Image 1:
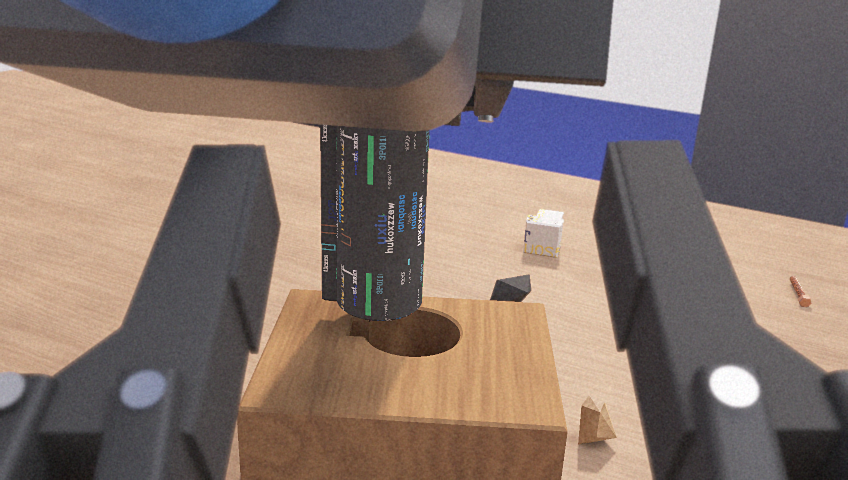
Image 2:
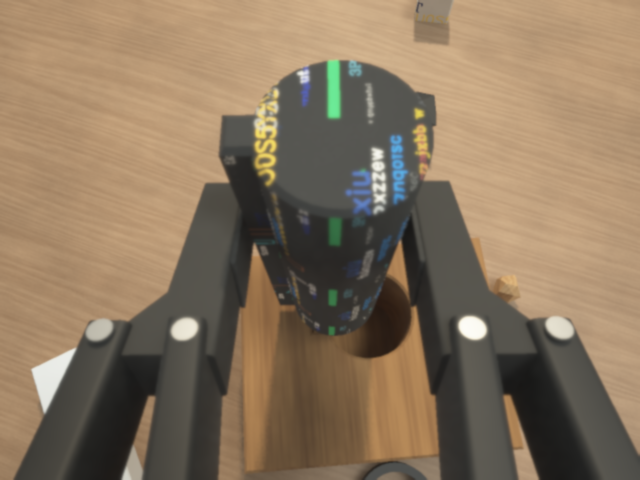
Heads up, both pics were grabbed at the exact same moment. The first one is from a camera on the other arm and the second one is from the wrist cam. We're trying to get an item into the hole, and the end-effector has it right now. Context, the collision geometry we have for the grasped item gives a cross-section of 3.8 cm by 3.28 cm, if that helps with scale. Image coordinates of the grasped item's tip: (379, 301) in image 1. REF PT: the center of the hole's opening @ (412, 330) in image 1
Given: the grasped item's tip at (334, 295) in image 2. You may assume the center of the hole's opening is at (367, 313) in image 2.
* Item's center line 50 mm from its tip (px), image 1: (382, 178)
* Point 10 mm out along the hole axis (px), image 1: (413, 306)
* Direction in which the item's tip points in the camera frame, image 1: [-0.04, 0.92, 0.39]
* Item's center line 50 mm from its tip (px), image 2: (336, 255)
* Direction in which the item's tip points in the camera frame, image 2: [0.02, 0.35, 0.94]
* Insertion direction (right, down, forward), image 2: [0.02, 0.35, 0.94]
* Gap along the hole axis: 8 mm
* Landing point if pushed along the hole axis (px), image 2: (334, 300)
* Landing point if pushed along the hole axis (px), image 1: (379, 319)
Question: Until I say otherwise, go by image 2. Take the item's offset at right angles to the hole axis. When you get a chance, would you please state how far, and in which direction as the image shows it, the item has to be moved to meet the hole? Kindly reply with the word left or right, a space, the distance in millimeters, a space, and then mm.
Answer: right 14 mm
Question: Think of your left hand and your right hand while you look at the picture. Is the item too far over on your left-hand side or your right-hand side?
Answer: It's too far over on the left-hand side.
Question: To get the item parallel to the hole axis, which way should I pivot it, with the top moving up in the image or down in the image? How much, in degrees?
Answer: 0°
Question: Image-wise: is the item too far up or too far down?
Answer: Too far up
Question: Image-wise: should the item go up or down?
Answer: Down
